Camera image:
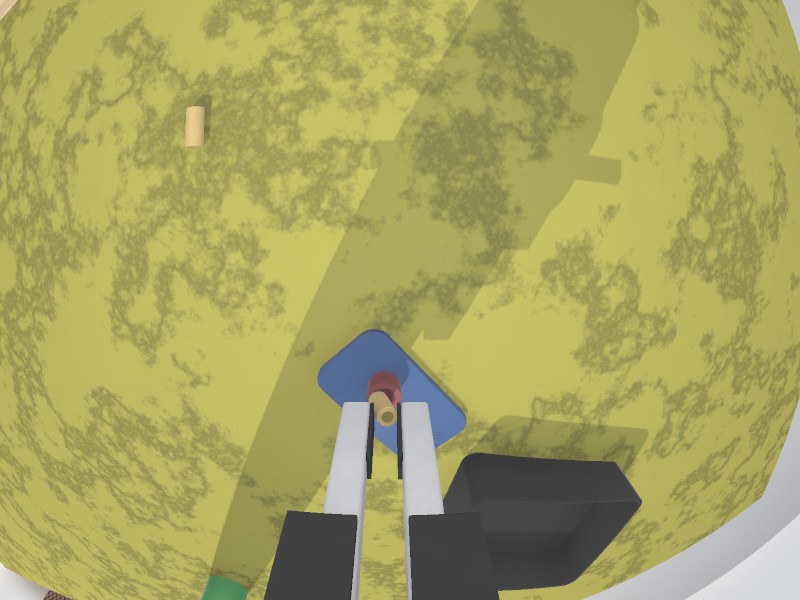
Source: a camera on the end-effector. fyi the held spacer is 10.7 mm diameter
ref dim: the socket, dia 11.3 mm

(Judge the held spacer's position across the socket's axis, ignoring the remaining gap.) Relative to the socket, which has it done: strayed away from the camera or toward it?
toward

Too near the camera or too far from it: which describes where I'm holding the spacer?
Too near the camera.

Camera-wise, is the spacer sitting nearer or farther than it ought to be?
nearer

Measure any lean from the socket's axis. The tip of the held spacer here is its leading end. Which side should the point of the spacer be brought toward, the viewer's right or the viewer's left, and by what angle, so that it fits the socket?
The viewer's right, 13°

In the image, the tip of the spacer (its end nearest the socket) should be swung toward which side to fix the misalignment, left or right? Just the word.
right

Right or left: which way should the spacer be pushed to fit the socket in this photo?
It should be pushed to the right.

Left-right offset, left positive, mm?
3.2 mm

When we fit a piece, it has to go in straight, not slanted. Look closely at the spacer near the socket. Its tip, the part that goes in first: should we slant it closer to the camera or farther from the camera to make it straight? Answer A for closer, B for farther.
A

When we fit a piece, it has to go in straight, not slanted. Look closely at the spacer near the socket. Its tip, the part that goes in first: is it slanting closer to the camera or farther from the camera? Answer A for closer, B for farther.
B
